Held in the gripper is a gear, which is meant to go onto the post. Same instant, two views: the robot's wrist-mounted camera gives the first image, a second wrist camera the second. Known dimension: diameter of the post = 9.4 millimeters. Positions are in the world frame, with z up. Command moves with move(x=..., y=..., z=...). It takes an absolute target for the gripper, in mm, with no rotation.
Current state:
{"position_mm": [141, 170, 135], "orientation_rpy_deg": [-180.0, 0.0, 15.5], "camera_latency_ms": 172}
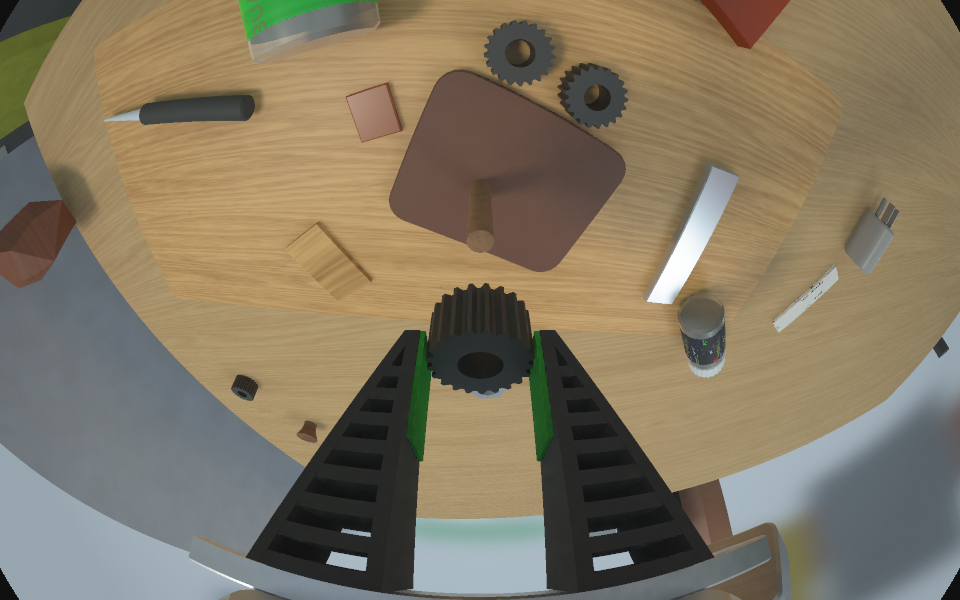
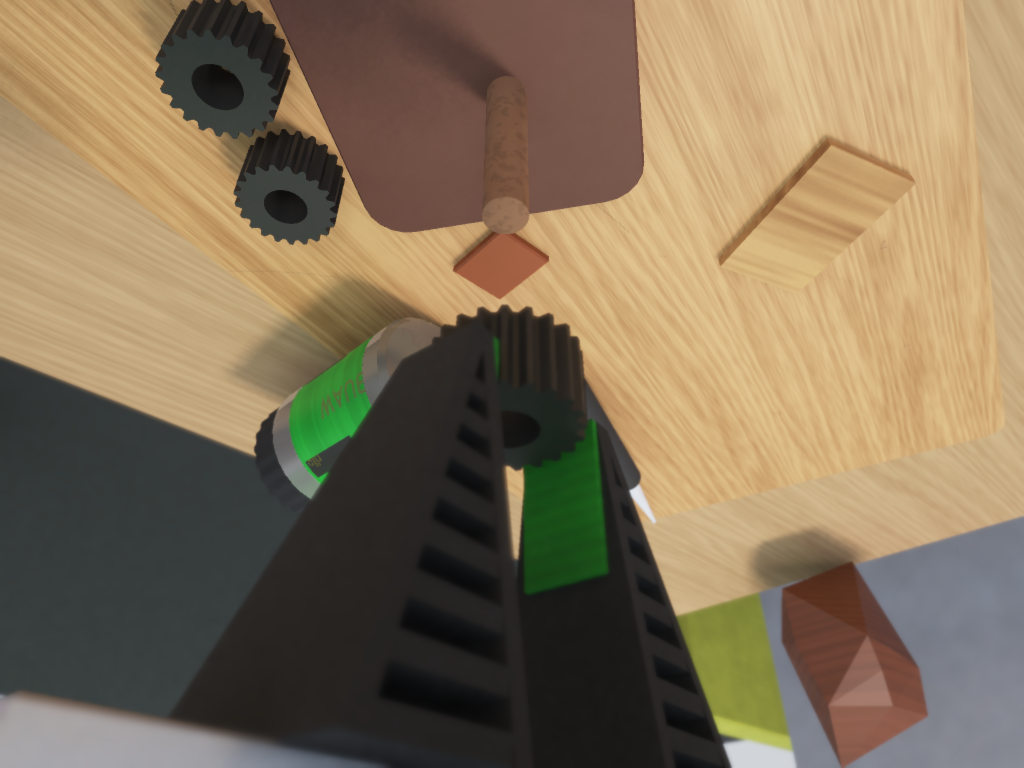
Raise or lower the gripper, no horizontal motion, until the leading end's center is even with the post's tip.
move(x=141, y=170, z=99)
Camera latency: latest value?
172 ms
